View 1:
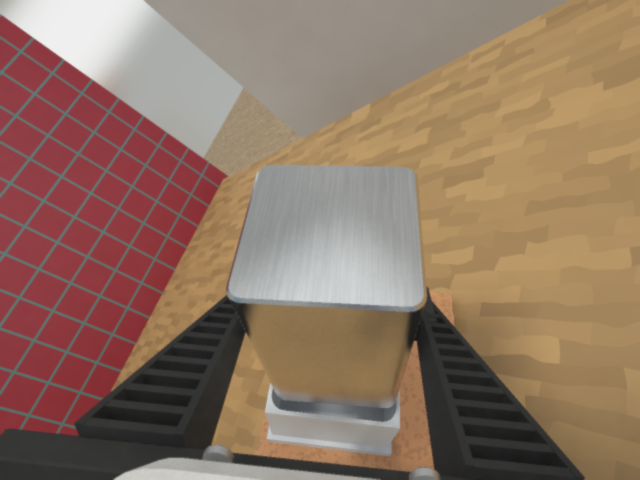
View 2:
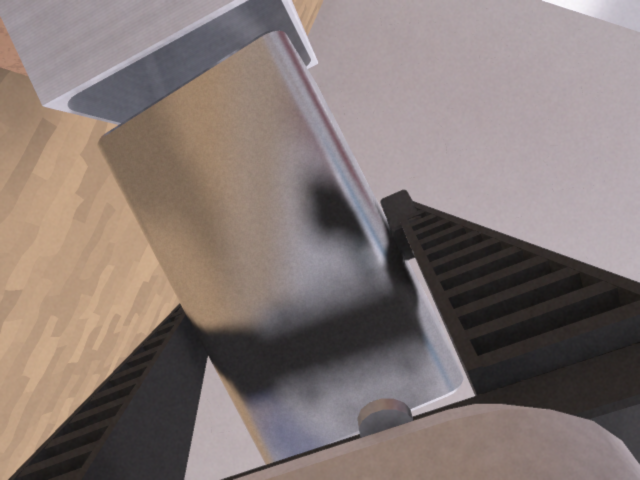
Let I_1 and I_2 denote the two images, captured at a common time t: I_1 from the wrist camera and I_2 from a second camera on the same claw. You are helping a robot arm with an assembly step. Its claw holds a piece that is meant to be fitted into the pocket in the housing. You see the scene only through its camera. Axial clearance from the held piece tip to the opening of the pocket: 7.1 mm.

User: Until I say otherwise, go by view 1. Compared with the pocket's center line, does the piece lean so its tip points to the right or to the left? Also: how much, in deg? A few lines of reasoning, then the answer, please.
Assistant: Tip at (338, 346)
50 mm back along its center line: (333, 280)
If it were straight, that would be at (346, 277)
The difference has a component of 12.1 px to the left
At about 3.28 px/mm, that's 12.1 / 3.28 = 3.7 mm
Its rear end leans asin(3.7 / 50) = 4° that way, so its tip points to the right
=> Right, 4 degrees
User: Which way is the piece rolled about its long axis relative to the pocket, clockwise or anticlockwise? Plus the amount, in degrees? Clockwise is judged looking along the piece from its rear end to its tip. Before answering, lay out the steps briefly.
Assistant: Across its tip, its midline runs from (284, 342) to (393, 349)
Matched to the pocket, that would run from (284, 342) to (393, 350)
So it's rolled about 1° anticlockwise
=> Anticlockwise, 1 degree
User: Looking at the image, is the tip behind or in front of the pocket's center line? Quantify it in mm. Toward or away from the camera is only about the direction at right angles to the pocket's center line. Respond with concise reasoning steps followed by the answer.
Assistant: View 1: tip at (338, 346), pocket at (337, 355)
View 2: tip at (222, 109), pocket at (209, 81)
Let g be the gap along the axis, d the offset away from view 1's camera, and s the offset to the right in view 1
s ≈ 0.0 mm
In view 1 it looks 3.5 mm out along the axis: 0.39 g + 0.92 d = 3.5
In view 2 it looks 6.9 mm out along the axis: 0.94 g + 0.34 d + 0.08 s = 6.9
Solving: g = 7.0 mm, d = 0.8 mm
=> Behind, 0.8 mm
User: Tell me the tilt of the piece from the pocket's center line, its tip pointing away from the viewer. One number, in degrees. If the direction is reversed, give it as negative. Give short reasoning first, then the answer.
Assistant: If it were straight, the piece would be seen about 24° from end-on
It's seen about 23° from end-on
Its rear end leans 24 - 23 = 1° toward the viewer, so its tip points away from the viewer
=> 1
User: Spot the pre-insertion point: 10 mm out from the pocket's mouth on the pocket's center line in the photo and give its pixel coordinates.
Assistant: (338, 344)
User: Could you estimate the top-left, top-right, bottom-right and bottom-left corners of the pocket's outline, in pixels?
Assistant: (288, 298), (395, 309), (396, 423), (269, 408)
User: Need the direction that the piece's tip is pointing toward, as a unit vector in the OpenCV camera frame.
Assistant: [0.06, 0.61, 0.79]
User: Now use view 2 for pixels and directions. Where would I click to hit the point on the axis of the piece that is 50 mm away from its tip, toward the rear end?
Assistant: (316, 289)
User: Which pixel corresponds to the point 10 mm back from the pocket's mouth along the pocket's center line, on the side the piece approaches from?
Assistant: (226, 119)
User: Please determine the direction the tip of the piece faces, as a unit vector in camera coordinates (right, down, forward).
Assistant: [-0.46, -0.89, -0.02]
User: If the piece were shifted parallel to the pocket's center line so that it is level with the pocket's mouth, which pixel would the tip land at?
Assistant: (210, 82)
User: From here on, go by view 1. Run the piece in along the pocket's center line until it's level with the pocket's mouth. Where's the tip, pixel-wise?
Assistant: (337, 353)
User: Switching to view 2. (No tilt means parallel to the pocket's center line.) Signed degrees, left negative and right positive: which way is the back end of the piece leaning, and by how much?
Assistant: +4°
